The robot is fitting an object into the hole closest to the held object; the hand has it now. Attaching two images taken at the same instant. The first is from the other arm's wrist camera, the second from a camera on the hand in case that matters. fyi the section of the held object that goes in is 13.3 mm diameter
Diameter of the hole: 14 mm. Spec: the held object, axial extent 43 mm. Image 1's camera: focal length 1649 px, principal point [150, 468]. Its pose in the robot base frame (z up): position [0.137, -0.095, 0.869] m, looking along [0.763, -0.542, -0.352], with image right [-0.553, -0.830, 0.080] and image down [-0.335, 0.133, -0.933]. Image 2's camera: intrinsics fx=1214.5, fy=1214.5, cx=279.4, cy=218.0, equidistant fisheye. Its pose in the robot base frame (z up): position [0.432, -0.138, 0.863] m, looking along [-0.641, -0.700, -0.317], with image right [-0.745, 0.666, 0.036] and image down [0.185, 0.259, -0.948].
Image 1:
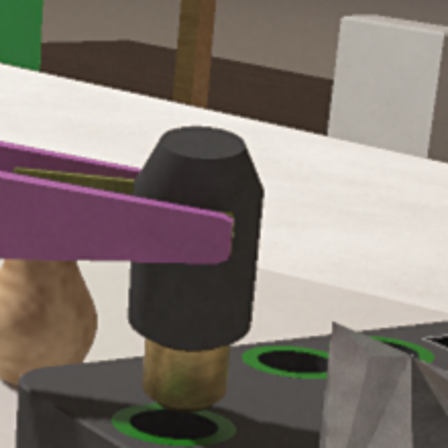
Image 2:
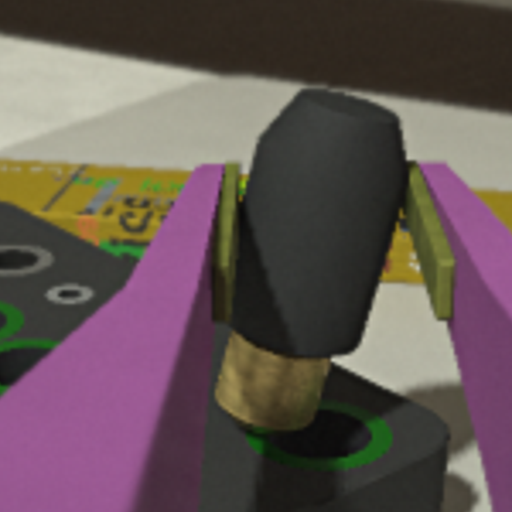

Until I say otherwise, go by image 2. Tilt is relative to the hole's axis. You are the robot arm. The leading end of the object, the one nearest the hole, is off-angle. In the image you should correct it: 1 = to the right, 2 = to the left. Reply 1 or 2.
1
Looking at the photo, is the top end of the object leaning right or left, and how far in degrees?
Right, 12.5°
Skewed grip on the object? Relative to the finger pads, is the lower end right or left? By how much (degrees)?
left, 15.2°
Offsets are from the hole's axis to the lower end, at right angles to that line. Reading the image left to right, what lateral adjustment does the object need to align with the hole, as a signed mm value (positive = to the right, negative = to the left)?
+7.7 mm
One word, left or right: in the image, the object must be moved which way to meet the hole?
right
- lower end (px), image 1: [183, 397]
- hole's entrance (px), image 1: [173, 424]
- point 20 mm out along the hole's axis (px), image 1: [184, 299]
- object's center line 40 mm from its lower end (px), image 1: [201, 161]
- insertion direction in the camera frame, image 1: [-0.08, 0.93, 0.35]
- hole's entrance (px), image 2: [318, 433]
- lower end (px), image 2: [261, 416]
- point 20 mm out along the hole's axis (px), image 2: [326, 292]
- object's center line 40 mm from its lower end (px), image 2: [343, 128]
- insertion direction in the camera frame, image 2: [-0.04, 0.95, 0.32]
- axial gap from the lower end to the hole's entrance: 2.0 mm
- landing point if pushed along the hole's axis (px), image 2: [260, 430]
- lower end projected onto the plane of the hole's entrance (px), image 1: [182, 409]
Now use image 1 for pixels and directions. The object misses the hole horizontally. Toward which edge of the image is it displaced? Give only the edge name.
right
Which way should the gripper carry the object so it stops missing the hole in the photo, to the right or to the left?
It should carry it to the left.
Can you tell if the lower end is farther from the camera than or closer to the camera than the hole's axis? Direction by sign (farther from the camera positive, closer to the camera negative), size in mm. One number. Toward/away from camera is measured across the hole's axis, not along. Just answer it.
+7.6
